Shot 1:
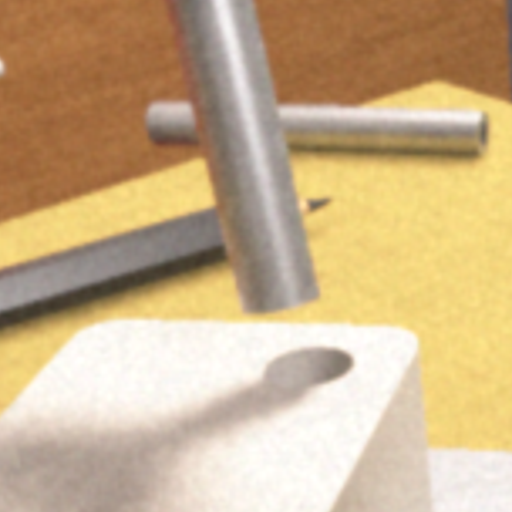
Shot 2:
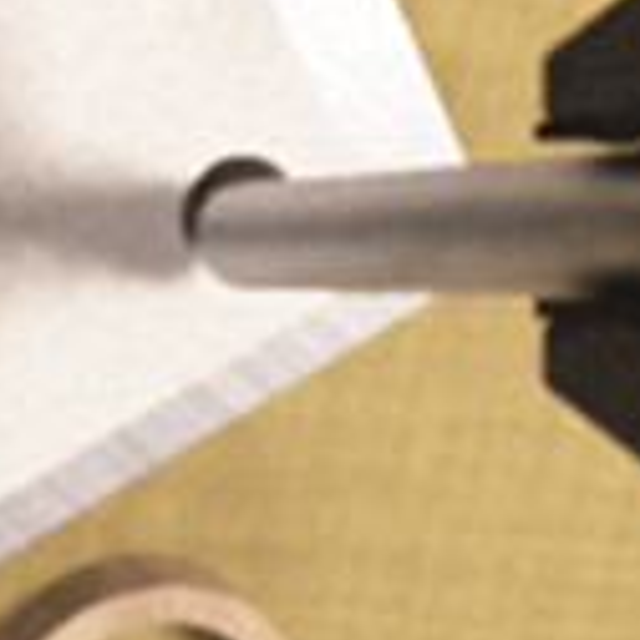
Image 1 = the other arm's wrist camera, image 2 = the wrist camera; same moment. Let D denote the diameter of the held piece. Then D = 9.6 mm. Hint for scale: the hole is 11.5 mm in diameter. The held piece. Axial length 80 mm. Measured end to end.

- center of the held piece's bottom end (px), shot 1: (281, 304)
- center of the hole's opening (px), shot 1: (309, 366)
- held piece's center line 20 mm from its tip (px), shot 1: (239, 130)
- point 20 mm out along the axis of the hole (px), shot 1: (287, 208)
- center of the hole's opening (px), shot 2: (240, 213)
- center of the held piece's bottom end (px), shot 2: (246, 237)
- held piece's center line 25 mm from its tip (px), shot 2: (387, 232)
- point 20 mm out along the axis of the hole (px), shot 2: (323, 267)
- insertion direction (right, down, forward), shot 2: [-0.29, -0.23, 0.93]
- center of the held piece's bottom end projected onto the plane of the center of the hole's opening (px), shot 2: (211, 213)
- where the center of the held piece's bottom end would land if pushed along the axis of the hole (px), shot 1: (292, 374)
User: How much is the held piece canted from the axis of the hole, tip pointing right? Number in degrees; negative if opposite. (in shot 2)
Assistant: -5.3
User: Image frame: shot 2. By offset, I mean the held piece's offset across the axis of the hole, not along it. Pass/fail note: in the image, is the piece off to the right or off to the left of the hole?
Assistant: Off to the left
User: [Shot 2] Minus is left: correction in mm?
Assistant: 3 mm
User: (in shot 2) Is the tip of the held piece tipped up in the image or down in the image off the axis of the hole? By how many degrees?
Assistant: 14.0° down
